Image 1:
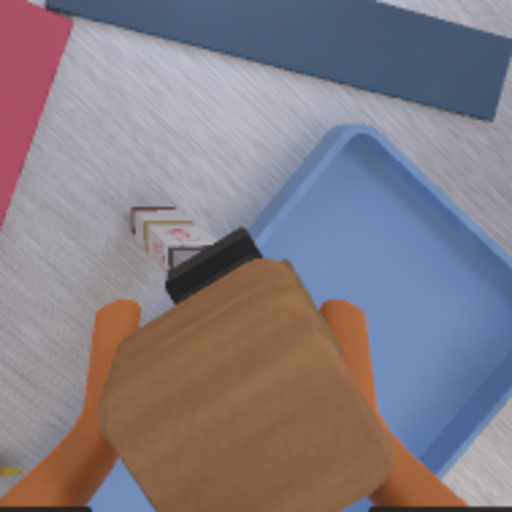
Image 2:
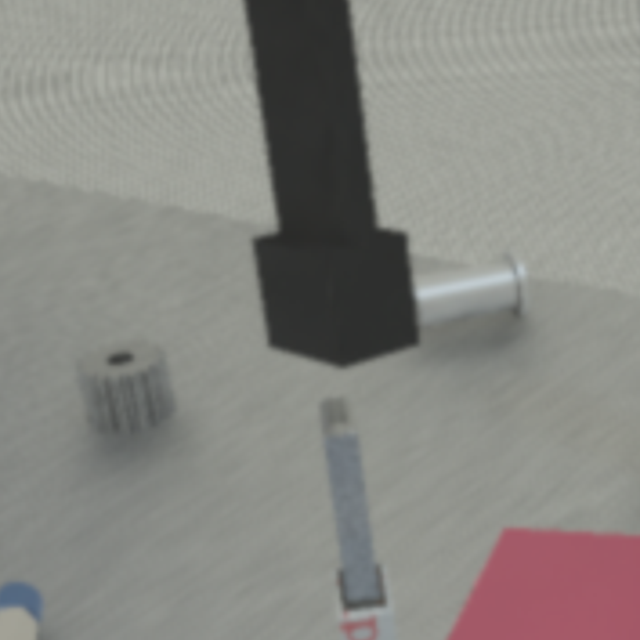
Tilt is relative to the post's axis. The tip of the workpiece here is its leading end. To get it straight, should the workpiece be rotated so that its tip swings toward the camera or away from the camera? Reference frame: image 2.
Away from the camera

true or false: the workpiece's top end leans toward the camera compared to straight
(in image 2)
false

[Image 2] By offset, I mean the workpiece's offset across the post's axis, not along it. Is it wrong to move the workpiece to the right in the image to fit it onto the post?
Yes
